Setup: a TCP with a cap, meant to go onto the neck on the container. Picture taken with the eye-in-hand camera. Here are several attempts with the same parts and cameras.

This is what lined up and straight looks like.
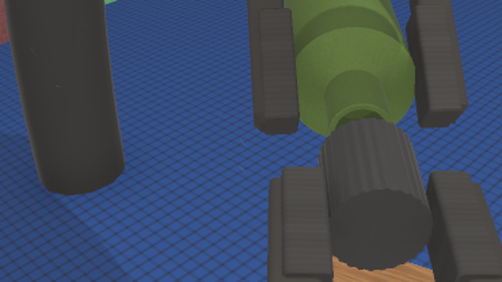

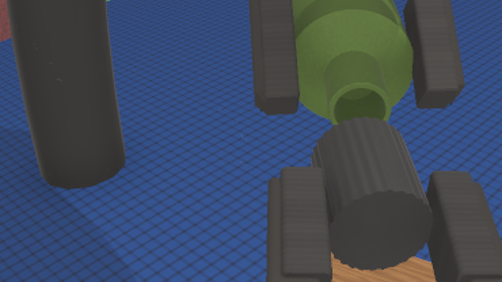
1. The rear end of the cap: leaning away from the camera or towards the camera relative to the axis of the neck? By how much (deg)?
away, 3°

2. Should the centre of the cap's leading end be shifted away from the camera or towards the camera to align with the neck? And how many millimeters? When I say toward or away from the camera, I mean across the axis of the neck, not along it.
towards, 1.5 mm
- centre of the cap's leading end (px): (358, 157)
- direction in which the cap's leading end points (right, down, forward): [-0.06, -0.63, 0.77]

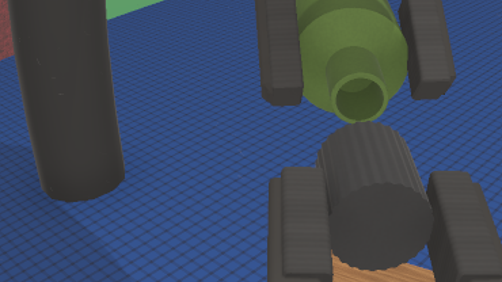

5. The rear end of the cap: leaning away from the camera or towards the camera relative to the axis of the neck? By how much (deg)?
towards, 3°

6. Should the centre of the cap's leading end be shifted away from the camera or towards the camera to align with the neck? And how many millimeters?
away, 0.8 mm
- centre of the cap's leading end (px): (363, 163)
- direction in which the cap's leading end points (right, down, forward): [0.00, -0.54, 0.84]

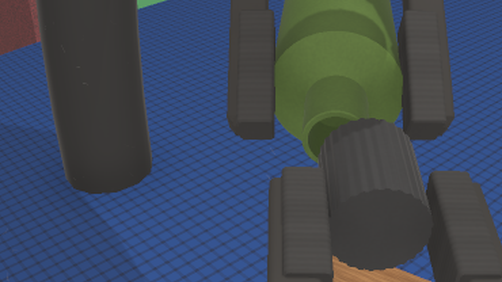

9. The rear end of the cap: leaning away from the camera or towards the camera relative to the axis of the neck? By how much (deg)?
away, 1°

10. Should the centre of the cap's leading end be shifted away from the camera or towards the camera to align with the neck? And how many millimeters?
towards, 2.8 mm
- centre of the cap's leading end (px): (366, 158)
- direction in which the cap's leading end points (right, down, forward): [0.03, -0.61, 0.79]

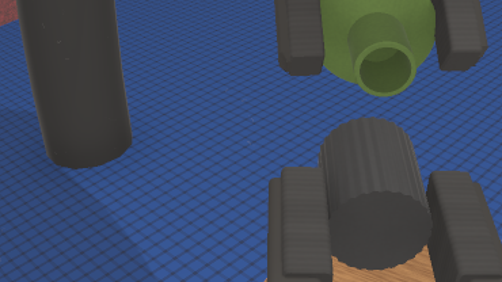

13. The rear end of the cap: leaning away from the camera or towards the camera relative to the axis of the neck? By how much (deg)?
0°

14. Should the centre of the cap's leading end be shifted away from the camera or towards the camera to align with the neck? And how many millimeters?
towards, 7.8 mm
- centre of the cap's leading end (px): (366, 157)
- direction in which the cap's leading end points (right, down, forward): [0.03, -0.63, 0.77]

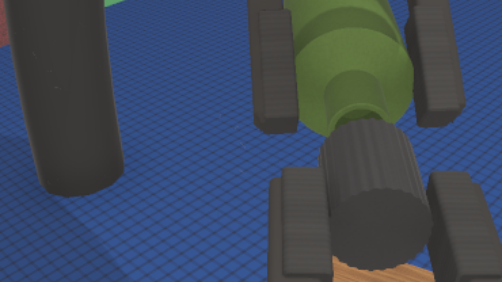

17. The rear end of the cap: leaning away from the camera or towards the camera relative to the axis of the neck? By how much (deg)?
0°

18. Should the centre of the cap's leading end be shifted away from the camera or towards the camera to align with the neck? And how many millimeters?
away, 0.5 mm
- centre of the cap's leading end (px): (365, 159)
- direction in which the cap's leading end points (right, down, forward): [0.03, -0.61, 0.80]

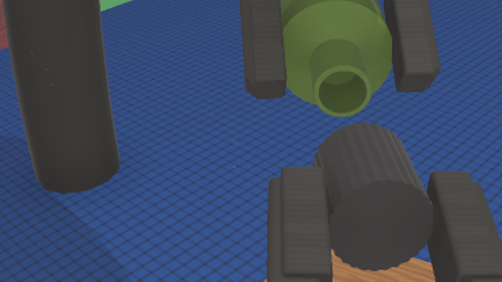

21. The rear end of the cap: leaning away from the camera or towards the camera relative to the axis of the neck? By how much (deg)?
towards, 5°

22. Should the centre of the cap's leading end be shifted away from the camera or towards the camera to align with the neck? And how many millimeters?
towards, 1.7 mm
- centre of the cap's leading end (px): (359, 165)
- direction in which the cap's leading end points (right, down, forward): [-0.04, -0.51, 0.86]

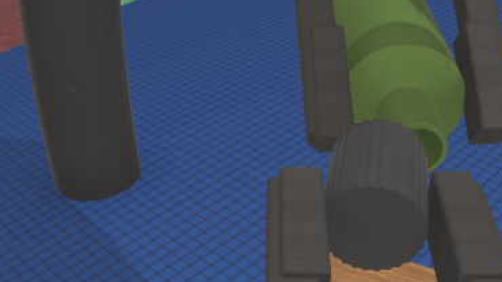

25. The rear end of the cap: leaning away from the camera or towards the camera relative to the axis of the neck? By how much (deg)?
towards, 4°

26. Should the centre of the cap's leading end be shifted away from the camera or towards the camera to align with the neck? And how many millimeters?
away, 5.4 mm
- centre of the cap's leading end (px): (379, 160)
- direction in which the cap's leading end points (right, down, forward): [0.20, -0.59, 0.78]
